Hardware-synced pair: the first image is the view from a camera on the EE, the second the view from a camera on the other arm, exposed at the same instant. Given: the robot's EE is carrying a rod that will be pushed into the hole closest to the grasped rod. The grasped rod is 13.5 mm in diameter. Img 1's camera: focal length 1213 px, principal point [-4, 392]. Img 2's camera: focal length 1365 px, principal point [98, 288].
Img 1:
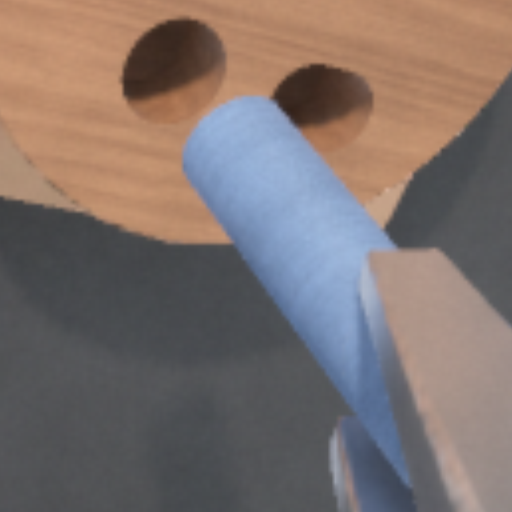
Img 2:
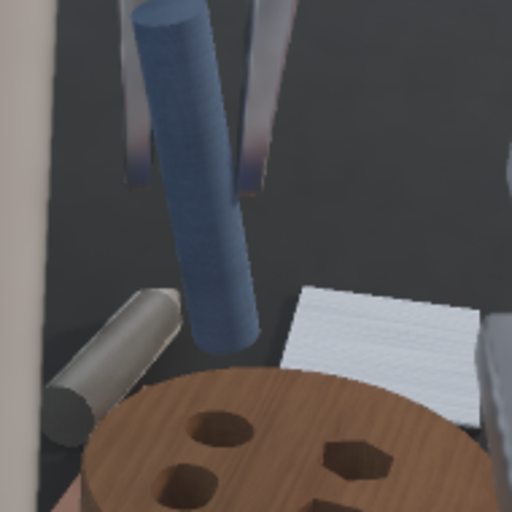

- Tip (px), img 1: [232, 144]
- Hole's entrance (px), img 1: [174, 73]
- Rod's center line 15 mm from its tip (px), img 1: [294, 223]
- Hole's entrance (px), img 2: [219, 428]
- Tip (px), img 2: [226, 334]
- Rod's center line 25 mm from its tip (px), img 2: [208, 230]
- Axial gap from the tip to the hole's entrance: 22.4 mm
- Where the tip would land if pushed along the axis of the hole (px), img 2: [218, 428]
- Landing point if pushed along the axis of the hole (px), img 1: [172, 74]
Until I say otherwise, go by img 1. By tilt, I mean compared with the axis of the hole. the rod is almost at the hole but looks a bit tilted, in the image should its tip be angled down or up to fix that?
its tip should be angled down.
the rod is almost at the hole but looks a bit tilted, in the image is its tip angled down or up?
its tip is angled up.
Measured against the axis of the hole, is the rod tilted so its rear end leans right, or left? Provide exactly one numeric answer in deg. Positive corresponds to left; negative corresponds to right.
-9
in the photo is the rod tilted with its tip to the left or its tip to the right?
left
